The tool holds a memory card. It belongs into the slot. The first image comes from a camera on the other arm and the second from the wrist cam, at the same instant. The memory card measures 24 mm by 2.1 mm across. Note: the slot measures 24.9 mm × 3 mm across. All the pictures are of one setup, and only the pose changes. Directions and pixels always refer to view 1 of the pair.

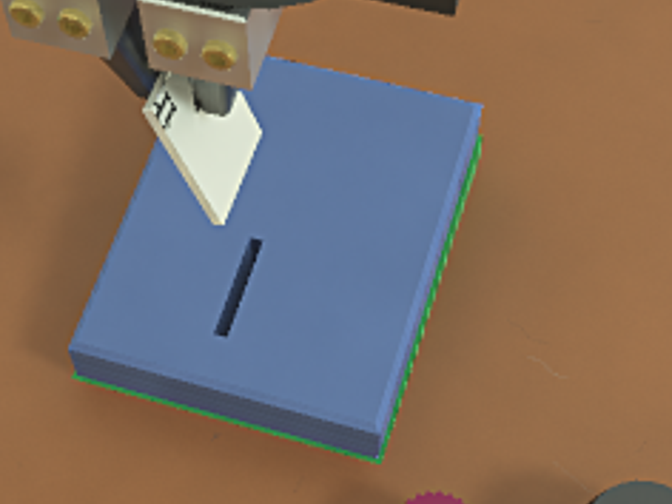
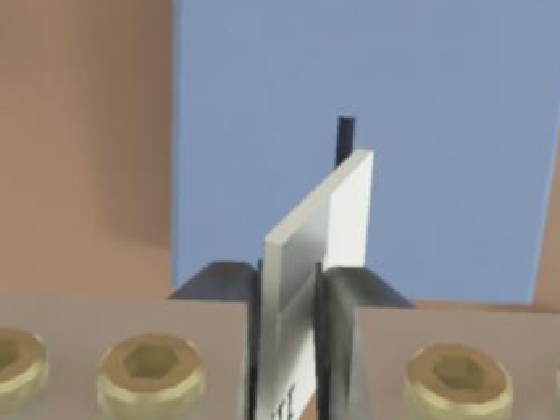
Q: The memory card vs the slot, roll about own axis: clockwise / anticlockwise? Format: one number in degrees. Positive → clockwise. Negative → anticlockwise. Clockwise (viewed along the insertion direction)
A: -1
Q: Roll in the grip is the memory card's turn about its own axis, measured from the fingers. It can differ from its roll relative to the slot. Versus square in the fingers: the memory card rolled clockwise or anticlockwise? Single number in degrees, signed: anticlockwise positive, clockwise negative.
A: -1
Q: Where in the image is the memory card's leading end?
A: (238,178)
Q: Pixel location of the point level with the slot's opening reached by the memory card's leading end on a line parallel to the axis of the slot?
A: (247,260)

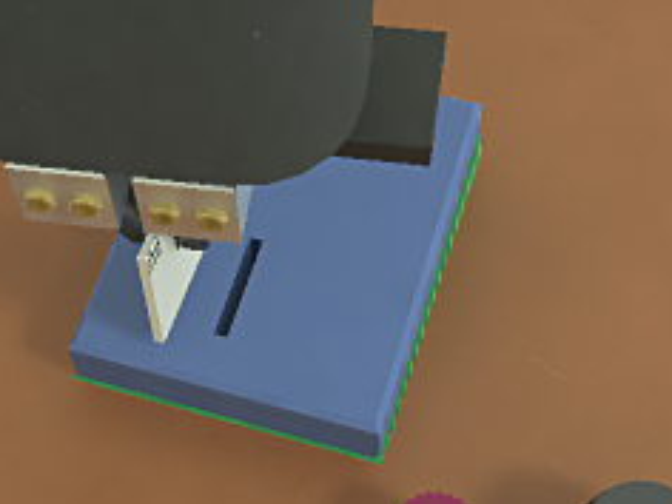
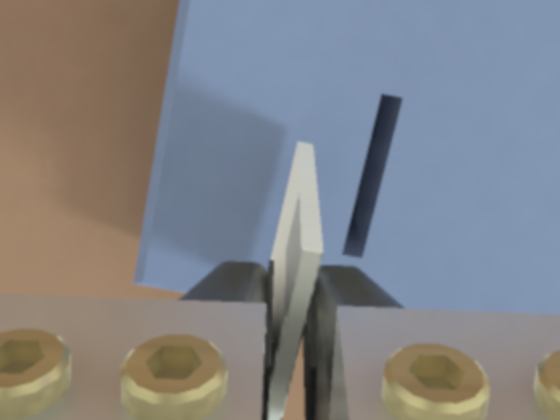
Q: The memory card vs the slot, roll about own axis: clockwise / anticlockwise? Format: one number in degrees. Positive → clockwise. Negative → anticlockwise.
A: 1
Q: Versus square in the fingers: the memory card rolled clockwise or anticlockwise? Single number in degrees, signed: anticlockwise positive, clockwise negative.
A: -10
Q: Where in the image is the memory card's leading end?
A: (179,295)
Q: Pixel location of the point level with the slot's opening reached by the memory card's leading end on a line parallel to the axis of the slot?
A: (180,303)

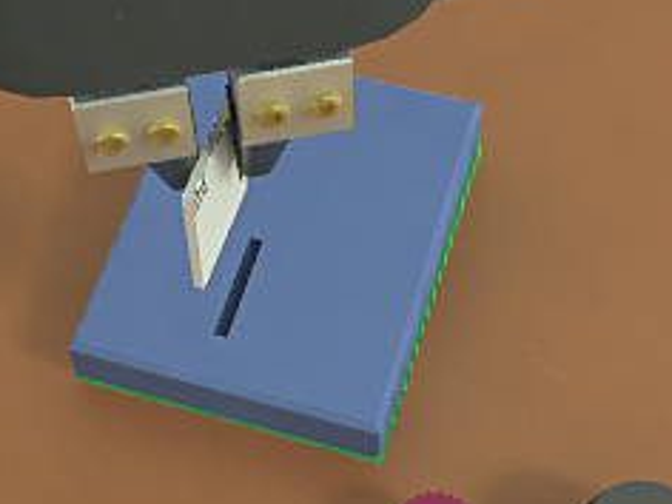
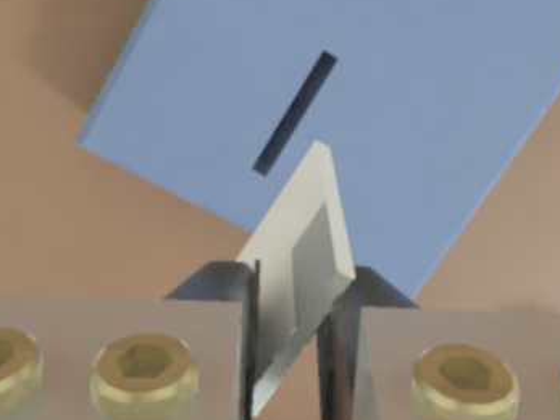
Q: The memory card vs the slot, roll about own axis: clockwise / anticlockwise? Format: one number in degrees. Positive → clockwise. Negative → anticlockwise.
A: 2
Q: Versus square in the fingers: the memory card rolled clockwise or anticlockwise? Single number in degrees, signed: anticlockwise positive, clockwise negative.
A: -29
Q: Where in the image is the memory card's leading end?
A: (220,237)
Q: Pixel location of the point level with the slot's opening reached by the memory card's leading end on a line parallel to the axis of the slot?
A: (229,306)

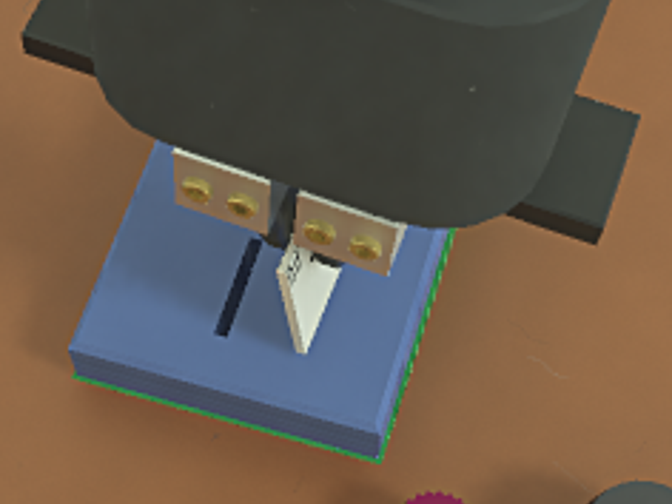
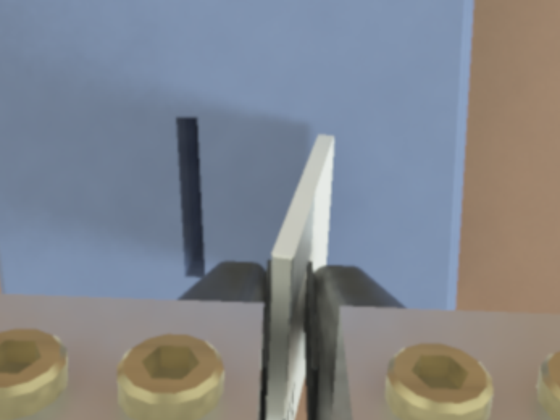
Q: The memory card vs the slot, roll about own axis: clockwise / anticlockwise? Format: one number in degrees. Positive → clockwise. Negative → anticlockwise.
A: 3
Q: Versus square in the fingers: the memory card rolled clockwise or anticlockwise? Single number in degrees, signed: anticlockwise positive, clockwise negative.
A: 0
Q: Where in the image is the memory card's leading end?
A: (320,305)
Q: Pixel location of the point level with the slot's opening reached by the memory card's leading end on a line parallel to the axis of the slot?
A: (320,311)

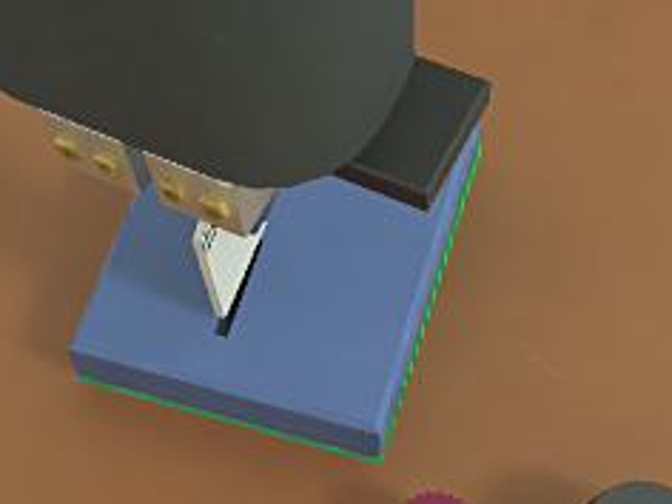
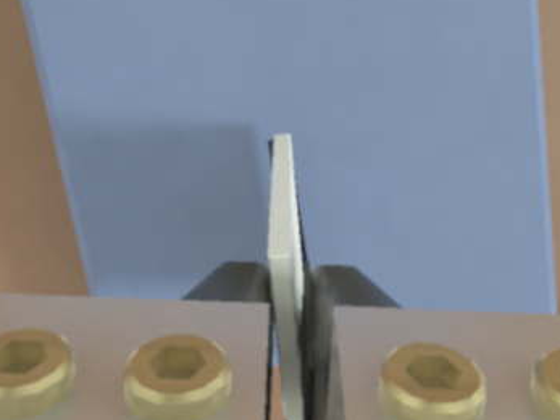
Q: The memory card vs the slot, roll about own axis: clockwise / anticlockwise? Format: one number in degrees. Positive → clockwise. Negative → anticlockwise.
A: 3
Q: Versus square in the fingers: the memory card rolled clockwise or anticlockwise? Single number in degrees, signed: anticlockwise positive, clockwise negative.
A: 7
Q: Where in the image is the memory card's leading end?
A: (241,269)
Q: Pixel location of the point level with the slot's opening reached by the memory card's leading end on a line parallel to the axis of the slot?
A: (242,277)

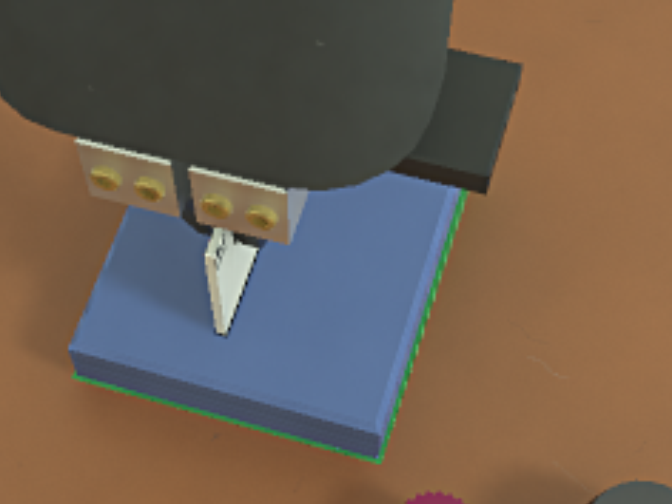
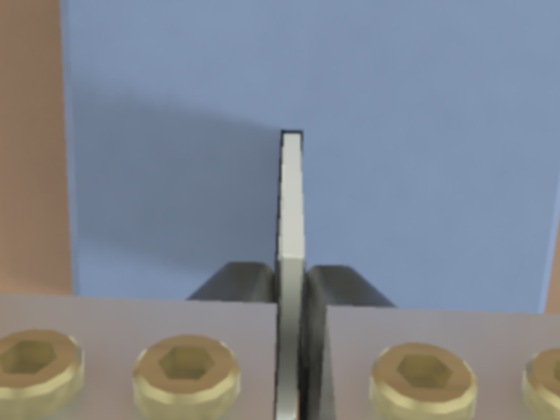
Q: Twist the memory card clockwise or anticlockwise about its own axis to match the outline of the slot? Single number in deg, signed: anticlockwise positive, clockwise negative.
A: 0
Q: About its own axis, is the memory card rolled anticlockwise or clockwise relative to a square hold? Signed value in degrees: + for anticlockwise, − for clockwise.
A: 0
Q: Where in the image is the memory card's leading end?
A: (238,286)
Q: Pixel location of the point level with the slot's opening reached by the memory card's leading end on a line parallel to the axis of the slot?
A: (238,286)
